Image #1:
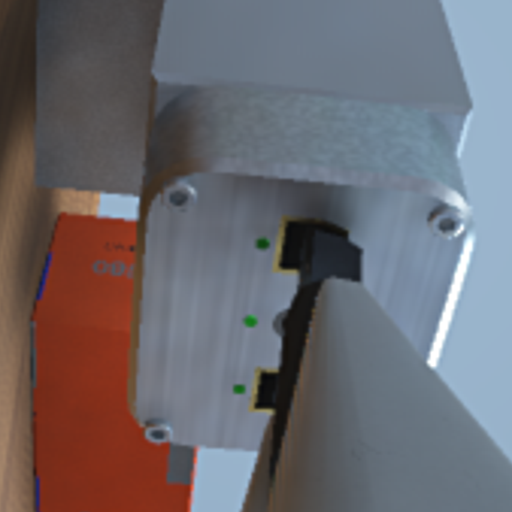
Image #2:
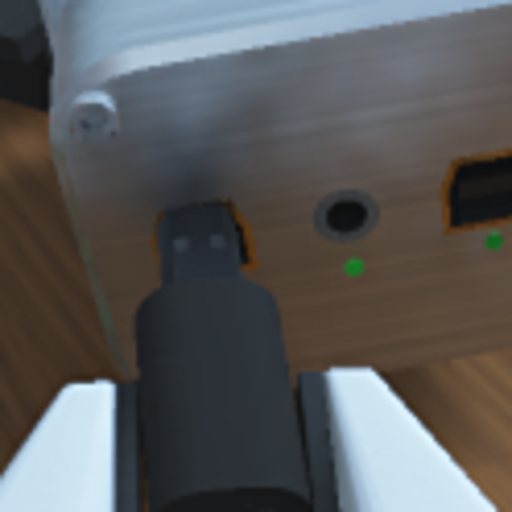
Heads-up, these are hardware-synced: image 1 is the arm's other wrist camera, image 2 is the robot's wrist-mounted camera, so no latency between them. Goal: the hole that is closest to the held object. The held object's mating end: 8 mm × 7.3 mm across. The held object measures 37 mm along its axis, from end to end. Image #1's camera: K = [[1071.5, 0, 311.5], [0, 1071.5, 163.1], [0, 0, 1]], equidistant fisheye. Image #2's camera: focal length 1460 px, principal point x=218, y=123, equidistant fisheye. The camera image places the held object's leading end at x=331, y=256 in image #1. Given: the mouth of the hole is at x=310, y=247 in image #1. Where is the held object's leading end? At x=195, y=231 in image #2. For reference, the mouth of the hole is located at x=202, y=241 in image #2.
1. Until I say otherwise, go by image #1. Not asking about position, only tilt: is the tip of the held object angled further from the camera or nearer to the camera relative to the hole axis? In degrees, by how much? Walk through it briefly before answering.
Tip at x=331, y=256
10 mm back along its center line: x=329, y=305
If it were straight, that would be at x=335, y=304
The difference has a component of 0.2 px further from the camera
At about 5.51 px/mm, that's 0.2 / 5.51 = 0.0 mm
Its back end leans asin(0.0 / 10) = 0° that way
Answer: 0°

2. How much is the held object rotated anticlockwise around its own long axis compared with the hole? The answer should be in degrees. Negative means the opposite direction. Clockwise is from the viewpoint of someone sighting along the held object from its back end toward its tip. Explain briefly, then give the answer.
Across its tip, its midline runs from x=306, y=249 to x=356, y=262
Matched to the hole, that would run from x=306, y=252 to x=357, y=260
So it's rolled about 8° clockwise
Answer: -8

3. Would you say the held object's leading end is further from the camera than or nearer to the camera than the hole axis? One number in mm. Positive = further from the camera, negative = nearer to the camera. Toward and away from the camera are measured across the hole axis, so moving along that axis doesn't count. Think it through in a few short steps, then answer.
Image #1: tip at x=331, y=256, hole at x=310, y=247
Image #2: tip at x=195, y=231, hole at x=202, y=241
Let g be the gap along the axis, d the offset away from image #1's camera, and s the offset to the right in image #1
s ≈ 2.9 mm
In image #1 it looks 1.4 mm out along the axis: 0.64 g + 0.77 d - 0.01 s = 1.4
In image #2 it looks -1.1 mm out along the axis: 0.62 g - 0.25 d - 0.74 s = -1.1
Solving: g = 1.8 mm, d = 0.3 mm
Answer: 0.3

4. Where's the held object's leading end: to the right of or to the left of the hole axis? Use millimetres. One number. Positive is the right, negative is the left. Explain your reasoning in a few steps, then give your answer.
Tip at x=331, y=256, hole at x=310, y=247
Gap along the axis ≈ 1.8 mm
Pushed straight in, it lands at x=331, y=248
Its miss has a component of 20.3 px to the right
Scale that way ≈ 7.09 px/mm
Offset = 20.3 / 7.09 = 2.9 mm
Answer: 2.9
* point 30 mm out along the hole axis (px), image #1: x=319, y=406
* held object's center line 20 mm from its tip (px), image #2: x=213, y=378
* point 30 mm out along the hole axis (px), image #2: x=219, y=453
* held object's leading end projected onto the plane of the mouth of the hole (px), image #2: x=195, y=220
